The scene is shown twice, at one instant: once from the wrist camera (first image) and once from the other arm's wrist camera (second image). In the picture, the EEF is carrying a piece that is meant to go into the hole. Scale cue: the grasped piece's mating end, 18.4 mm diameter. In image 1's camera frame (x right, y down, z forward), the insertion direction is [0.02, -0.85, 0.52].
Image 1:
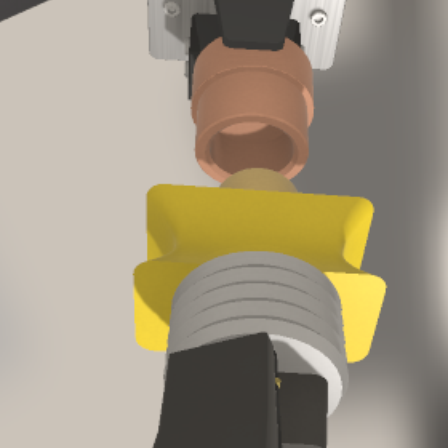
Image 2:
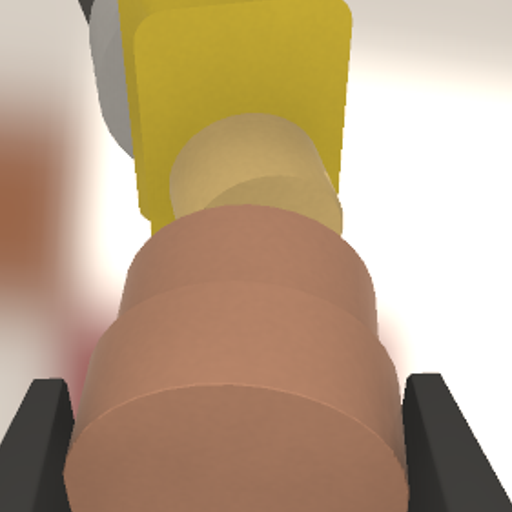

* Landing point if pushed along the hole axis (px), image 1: x=257, y=158
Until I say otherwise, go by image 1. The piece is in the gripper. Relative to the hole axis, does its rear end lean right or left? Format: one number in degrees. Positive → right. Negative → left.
0.1
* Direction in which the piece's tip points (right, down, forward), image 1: [0.02, -0.70, 0.72]
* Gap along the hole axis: 11.9 mm
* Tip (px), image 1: x=257, y=201
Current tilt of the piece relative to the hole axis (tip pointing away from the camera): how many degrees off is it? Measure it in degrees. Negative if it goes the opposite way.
14.4
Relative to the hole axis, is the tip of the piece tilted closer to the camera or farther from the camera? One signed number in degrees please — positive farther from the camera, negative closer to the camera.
14.4
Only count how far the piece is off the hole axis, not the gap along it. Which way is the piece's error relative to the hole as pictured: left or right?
Right
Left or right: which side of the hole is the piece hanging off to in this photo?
right
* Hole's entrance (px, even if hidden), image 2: x=249, y=303
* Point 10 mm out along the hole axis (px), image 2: x=253, y=241
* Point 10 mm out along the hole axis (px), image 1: x=251, y=190
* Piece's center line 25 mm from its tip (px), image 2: x=225, y=120
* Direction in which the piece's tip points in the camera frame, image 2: [0.18, 0.68, -0.71]
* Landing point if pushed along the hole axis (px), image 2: x=261, y=313
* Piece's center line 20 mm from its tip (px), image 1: x=256, y=264
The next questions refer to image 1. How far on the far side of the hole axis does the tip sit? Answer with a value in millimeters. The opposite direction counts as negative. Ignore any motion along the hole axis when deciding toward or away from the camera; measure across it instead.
1.3
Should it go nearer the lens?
Yes
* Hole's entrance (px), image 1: x=251, y=154
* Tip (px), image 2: x=265, y=240
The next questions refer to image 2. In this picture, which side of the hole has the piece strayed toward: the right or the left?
It has strayed toward the right.
